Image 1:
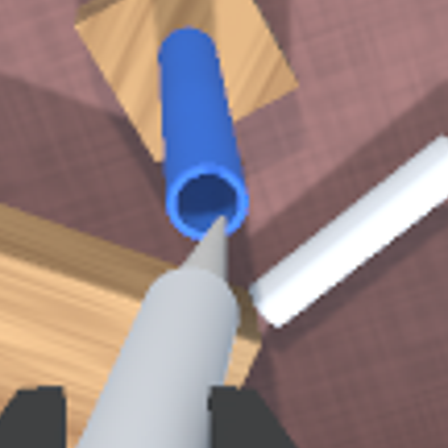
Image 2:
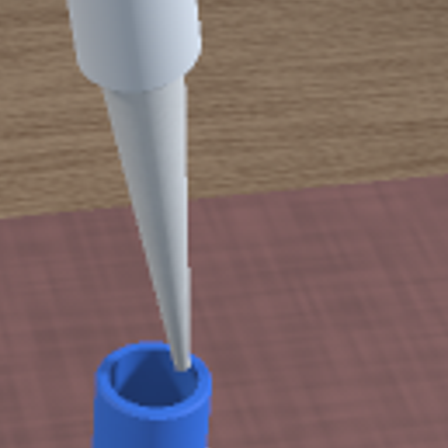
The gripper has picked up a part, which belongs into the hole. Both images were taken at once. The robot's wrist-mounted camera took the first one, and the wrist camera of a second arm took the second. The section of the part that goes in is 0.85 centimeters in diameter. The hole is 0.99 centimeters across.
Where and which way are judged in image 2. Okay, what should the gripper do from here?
Tilt the part's rear end 8.3 degrees to the right and 7.8 degrees away from the viewer, pivoting on its leading end. Move the part 3 mm to the left and 2 mm toward the viewer. Then slide it straight in.
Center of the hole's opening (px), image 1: (207, 203)
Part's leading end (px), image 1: (221, 221)
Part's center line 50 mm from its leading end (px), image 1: (186, 325)
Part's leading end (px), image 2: (182, 365)
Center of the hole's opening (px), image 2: (154, 377)
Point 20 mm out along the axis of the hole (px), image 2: (164, 232)
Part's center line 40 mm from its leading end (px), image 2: (144, 91)
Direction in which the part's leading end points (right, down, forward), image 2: [0.13, 0.64, 0.76]
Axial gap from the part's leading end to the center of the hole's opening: 0 mm
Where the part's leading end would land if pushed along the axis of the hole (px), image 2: (182, 367)
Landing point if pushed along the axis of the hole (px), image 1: (221, 220)
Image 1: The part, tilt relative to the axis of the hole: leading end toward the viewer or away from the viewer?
Away
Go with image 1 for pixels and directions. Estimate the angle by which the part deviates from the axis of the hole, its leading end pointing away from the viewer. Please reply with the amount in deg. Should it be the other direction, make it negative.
8.9
